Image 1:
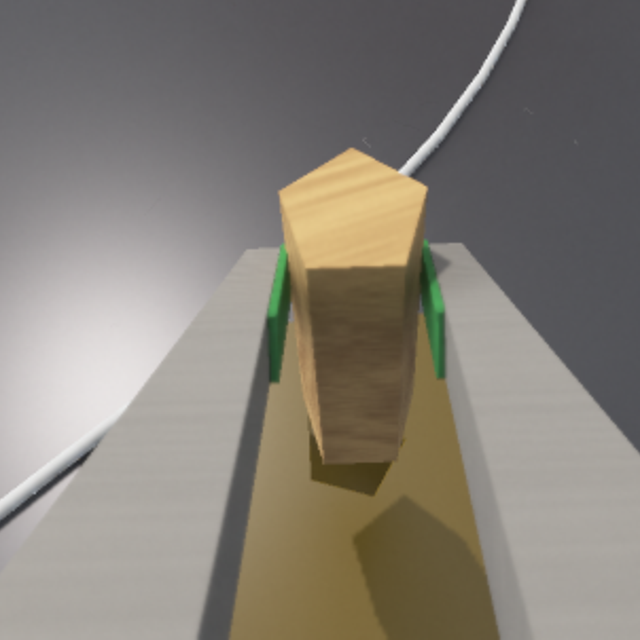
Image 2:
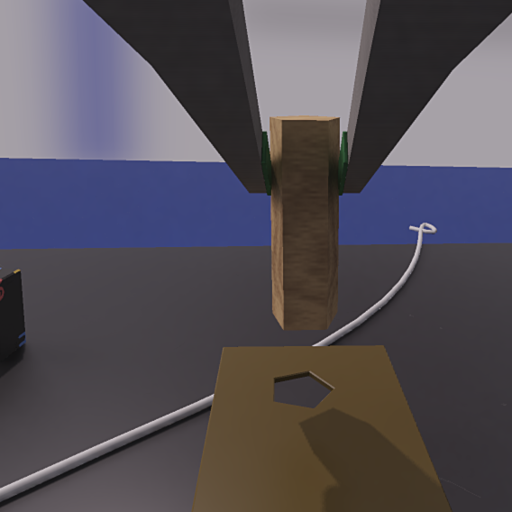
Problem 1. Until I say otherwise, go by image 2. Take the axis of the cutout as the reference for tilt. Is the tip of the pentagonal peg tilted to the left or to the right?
The tip is tilted to the right.

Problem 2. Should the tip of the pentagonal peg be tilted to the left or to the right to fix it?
The tip should be tilted to the left.

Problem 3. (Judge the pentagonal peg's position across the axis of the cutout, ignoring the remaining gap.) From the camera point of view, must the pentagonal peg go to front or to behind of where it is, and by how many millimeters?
To behind, 5.3 mm

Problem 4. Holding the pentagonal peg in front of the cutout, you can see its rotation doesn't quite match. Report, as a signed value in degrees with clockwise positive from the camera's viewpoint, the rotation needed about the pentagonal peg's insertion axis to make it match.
+15.0 degrees
